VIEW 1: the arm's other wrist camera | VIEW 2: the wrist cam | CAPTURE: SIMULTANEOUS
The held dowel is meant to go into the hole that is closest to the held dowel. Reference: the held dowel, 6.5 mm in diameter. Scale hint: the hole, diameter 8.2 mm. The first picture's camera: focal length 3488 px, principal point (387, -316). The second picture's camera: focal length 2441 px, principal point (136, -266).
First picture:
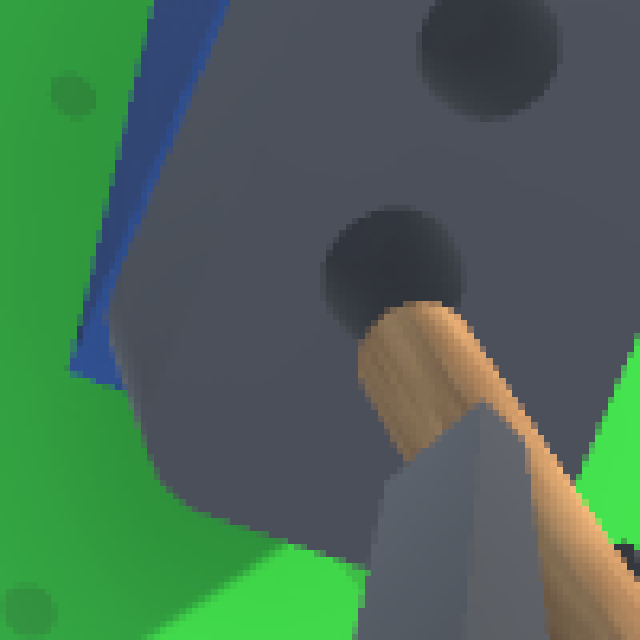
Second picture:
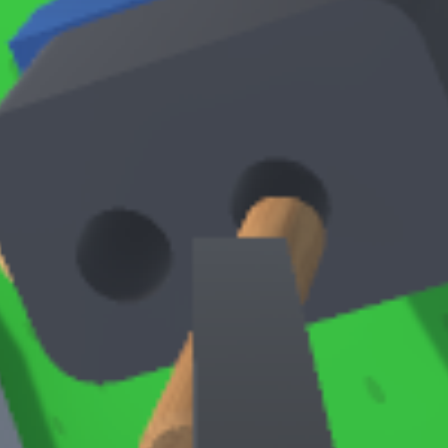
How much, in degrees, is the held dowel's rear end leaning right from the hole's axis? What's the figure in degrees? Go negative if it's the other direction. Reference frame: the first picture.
2

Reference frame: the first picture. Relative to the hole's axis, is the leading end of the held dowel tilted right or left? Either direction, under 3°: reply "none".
none

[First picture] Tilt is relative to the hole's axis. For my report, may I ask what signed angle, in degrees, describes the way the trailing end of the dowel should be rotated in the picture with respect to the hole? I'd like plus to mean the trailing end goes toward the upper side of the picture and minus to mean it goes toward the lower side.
+4°

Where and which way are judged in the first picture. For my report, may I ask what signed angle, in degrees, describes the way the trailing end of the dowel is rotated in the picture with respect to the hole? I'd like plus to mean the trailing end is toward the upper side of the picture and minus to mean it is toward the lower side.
-4°

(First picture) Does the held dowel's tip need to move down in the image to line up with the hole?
no

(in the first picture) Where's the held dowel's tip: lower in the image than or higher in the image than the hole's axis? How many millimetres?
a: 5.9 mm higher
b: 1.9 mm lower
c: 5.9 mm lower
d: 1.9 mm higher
b
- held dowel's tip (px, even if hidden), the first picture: (414, 354)
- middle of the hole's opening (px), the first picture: (394, 279)
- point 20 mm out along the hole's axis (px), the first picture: (466, 390)
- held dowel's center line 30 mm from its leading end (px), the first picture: (560, 593)
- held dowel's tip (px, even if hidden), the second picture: (284, 233)
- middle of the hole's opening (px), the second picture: (280, 206)
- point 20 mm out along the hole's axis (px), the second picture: (236, 311)
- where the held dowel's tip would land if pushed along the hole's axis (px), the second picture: (299, 195)
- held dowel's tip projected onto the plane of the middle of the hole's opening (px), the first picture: (387, 312)
